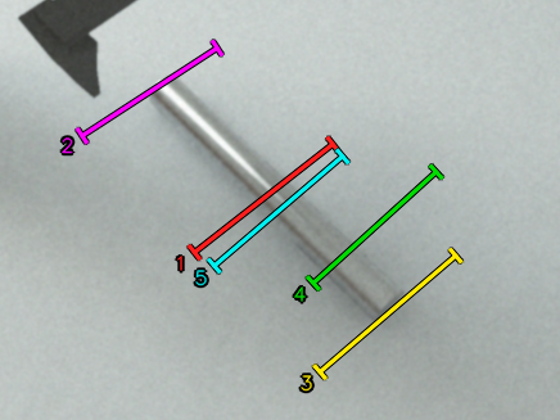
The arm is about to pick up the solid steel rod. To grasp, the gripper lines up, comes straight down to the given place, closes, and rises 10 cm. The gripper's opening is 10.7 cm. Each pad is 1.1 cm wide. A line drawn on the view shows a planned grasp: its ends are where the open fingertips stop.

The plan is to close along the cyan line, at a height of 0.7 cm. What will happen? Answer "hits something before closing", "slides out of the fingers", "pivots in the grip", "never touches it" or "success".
success
